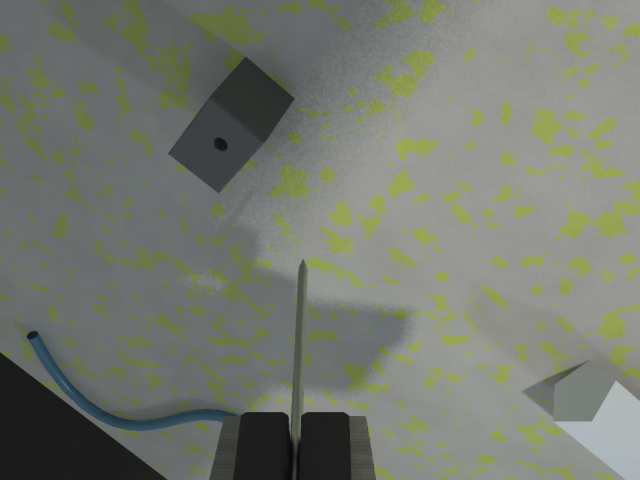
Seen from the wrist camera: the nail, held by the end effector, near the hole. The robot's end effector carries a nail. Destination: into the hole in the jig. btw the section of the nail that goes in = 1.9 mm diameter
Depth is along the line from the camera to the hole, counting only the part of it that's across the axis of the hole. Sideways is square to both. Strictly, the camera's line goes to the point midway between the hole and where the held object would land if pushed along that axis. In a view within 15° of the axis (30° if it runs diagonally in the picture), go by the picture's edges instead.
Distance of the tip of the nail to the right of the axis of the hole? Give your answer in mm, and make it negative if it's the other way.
+31
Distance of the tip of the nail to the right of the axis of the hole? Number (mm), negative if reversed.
+31
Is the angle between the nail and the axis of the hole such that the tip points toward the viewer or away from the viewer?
away
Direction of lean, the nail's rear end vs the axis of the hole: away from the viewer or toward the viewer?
toward
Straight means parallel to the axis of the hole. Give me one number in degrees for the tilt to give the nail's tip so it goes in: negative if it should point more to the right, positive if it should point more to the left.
-14°
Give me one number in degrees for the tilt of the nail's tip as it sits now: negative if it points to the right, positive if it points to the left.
+14°
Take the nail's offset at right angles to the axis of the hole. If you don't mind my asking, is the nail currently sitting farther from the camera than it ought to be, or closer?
closer
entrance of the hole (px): [220, 144]
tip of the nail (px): [303, 259]
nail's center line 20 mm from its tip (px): [300, 334]
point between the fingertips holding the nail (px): [296, 432]
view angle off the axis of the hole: 42°
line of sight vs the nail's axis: 42°
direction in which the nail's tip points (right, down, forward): [0.00, -0.65, 0.76]
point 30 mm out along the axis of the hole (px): [168, 211]
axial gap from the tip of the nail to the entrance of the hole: 42 mm
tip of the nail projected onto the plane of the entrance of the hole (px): [355, 150]
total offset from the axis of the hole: 38 mm
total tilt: 17°
